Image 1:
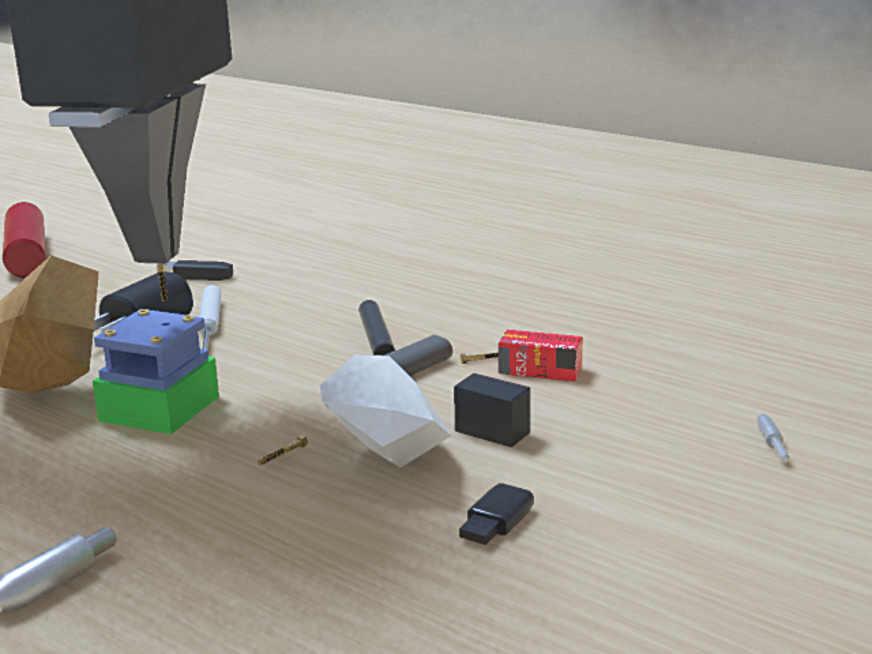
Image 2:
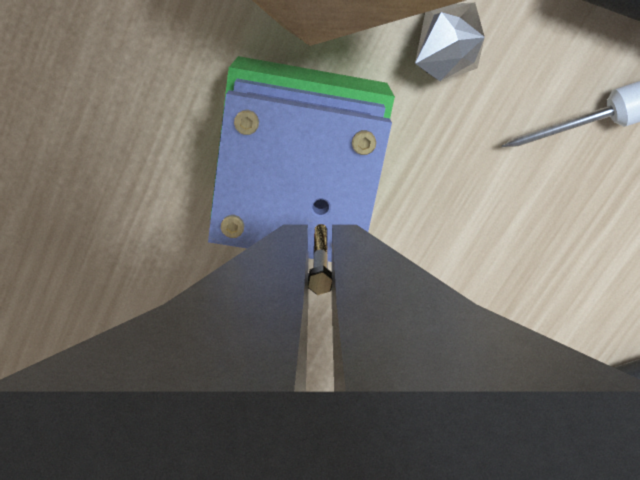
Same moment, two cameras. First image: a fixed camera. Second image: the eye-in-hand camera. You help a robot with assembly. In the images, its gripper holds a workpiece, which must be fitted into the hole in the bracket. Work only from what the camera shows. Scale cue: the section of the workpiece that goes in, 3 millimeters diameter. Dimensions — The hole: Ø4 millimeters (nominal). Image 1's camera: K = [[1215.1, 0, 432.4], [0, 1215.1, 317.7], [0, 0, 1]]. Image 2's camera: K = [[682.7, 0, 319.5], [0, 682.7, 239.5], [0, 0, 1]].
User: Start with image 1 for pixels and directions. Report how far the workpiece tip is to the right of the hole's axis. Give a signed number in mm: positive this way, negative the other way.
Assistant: 1
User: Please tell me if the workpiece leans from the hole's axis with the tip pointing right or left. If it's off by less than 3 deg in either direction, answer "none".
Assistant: none
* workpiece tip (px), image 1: [164, 299]
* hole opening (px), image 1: [166, 323]
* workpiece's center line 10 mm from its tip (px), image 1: [162, 279]
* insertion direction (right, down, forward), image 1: [0.03, 0.93, 0.38]
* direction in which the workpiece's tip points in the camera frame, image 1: [0.02, 0.92, 0.38]
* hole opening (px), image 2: [320, 207]
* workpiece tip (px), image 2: [320, 229]
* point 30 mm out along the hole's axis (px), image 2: [321, 258]
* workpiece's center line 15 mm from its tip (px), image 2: [320, 257]
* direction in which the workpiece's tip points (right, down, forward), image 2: [0.01, -0.39, 0.92]
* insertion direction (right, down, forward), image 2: [0.00, -0.38, 0.92]
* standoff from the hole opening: 13 mm
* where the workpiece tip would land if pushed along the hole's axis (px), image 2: [320, 210]
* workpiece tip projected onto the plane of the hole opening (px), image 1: [167, 323]
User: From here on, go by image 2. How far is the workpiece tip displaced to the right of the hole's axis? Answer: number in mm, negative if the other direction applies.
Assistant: 0
